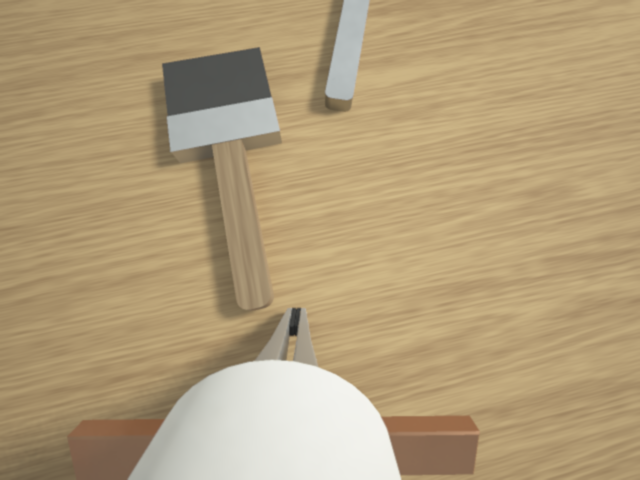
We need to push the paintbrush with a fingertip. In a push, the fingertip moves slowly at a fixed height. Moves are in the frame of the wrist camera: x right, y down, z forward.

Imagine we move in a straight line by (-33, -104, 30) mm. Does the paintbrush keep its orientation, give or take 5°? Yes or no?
Yes

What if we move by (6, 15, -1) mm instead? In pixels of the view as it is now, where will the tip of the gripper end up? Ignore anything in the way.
(306, 340)
